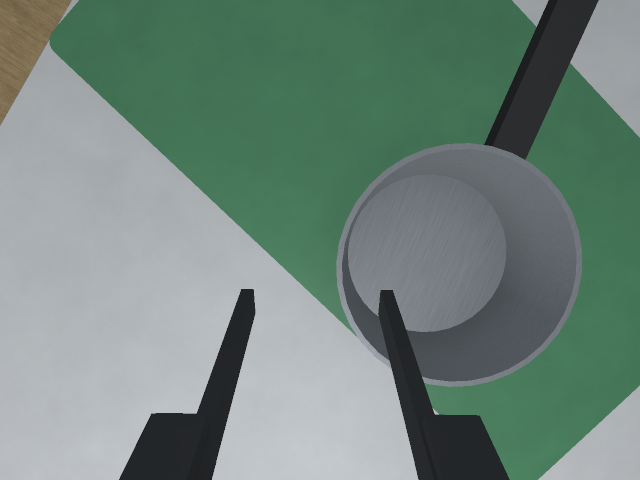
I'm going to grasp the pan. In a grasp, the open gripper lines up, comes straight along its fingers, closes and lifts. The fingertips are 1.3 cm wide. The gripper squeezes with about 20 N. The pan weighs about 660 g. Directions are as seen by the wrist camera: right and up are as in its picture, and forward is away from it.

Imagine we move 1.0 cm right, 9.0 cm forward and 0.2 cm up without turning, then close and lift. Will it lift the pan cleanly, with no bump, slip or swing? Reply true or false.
false
